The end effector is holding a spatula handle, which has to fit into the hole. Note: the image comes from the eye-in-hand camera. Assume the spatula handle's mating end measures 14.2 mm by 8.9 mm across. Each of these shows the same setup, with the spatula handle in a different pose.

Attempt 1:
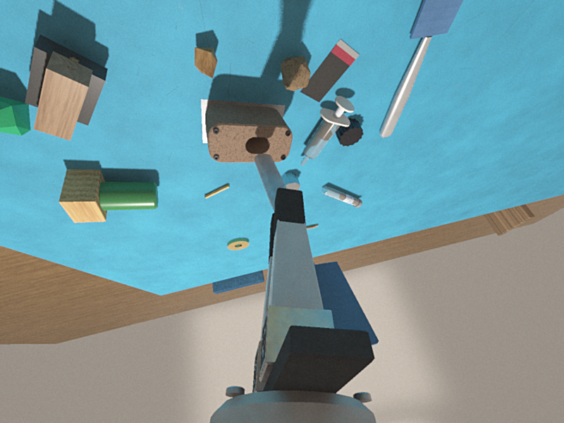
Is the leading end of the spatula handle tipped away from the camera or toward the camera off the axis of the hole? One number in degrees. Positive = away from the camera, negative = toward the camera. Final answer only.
0
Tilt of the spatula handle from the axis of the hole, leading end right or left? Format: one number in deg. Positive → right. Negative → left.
0
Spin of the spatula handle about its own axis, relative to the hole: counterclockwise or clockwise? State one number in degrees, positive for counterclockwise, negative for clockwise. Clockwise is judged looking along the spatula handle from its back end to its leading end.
0
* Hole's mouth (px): [257, 145]
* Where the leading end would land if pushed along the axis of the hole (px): [258, 148]

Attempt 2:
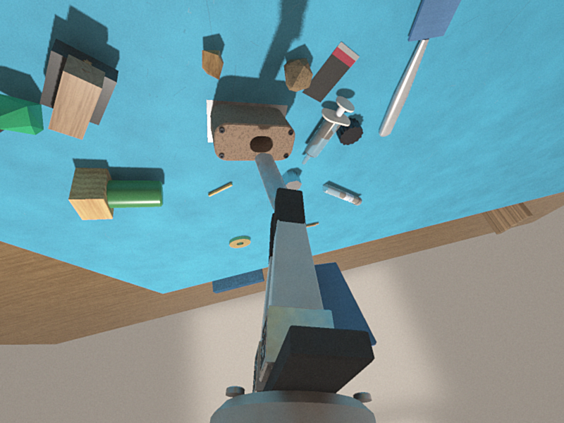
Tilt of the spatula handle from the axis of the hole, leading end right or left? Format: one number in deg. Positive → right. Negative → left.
+1
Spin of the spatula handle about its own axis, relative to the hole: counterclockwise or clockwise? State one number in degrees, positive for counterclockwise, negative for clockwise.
0
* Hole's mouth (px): [261, 144]
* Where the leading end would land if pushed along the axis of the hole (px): [257, 144]

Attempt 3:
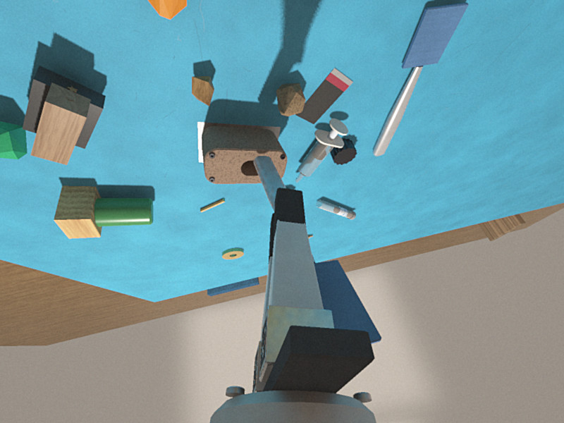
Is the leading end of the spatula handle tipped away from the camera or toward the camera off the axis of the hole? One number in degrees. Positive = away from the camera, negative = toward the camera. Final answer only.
+2
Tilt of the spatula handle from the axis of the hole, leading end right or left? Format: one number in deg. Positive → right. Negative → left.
-1
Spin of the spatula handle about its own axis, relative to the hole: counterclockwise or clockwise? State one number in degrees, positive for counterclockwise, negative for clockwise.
+1
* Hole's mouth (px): [253, 168]
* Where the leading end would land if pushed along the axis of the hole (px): [260, 155]

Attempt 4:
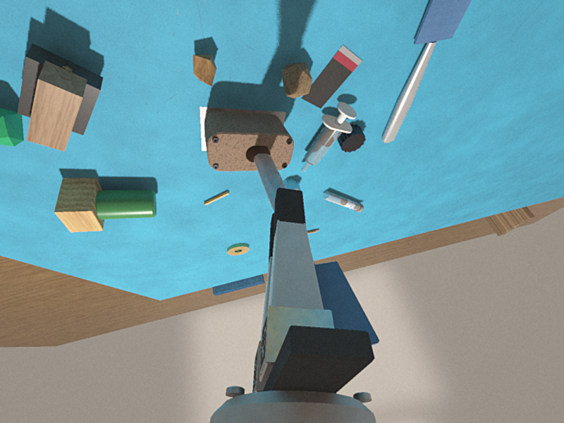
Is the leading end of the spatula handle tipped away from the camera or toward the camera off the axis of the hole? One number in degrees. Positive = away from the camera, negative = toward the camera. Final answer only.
0
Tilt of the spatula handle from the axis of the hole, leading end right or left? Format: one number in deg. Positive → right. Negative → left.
0
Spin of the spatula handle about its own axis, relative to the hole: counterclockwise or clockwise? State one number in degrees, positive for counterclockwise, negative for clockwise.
0
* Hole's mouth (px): [258, 154]
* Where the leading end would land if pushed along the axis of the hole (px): [260, 154]

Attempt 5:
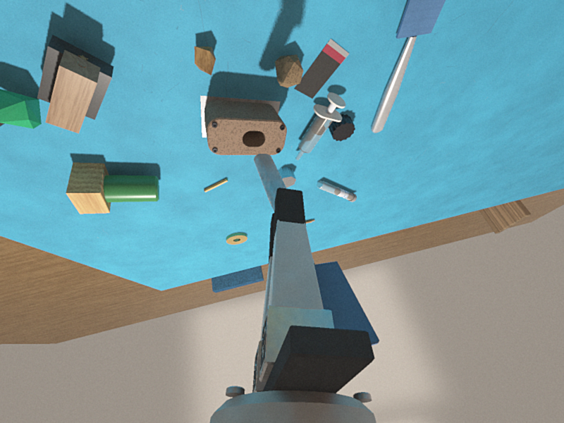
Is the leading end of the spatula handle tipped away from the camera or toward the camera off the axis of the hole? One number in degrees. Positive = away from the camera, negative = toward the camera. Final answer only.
0
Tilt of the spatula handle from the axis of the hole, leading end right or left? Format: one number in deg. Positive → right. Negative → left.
0
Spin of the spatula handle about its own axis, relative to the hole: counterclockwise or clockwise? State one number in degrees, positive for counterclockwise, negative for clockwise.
0
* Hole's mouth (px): [254, 139]
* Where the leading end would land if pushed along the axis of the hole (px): [254, 139]

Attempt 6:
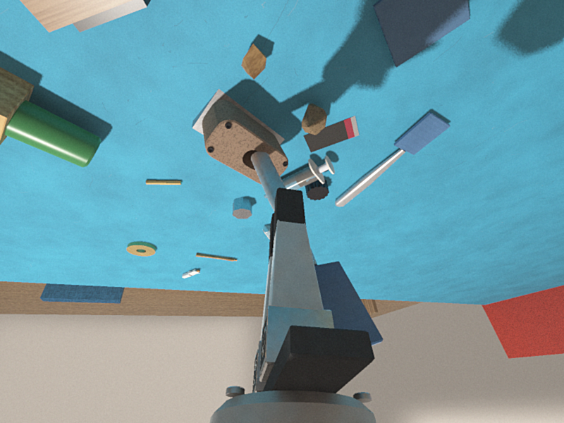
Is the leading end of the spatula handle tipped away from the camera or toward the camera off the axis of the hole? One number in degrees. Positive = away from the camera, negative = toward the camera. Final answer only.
-2
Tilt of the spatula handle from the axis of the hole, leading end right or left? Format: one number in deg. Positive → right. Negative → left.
-1
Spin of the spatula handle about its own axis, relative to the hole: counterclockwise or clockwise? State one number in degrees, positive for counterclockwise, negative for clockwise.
+33
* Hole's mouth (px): [254, 160]
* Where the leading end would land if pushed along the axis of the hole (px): [258, 154]

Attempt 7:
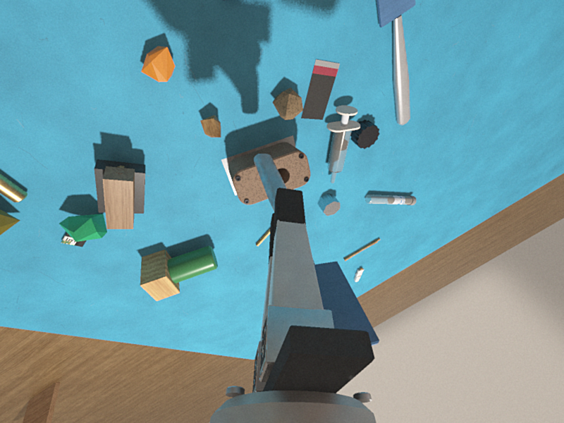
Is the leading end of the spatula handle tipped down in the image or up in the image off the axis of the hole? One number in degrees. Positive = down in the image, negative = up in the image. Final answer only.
-16
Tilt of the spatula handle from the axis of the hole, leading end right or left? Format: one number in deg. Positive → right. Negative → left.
-1
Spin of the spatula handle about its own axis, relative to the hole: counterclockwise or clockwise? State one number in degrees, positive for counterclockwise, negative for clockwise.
-20
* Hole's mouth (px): [278, 177]
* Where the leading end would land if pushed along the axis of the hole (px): [259, 154]

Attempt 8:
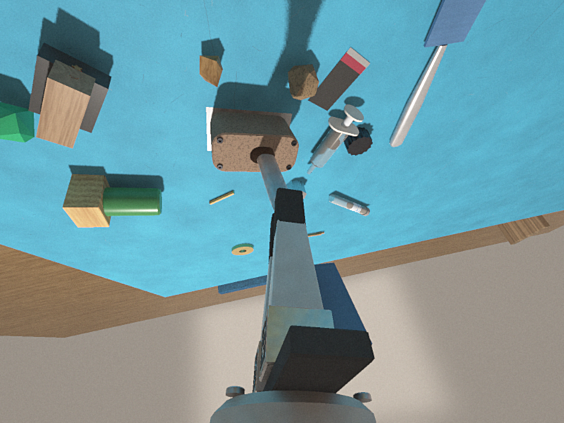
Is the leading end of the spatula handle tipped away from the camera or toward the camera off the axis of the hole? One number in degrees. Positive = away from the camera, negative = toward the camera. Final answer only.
0
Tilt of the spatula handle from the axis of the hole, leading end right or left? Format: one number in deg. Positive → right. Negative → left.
0
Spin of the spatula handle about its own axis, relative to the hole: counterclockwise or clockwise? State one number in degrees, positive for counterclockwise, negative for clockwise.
0
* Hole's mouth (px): [262, 155]
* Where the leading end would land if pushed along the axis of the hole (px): [264, 155]
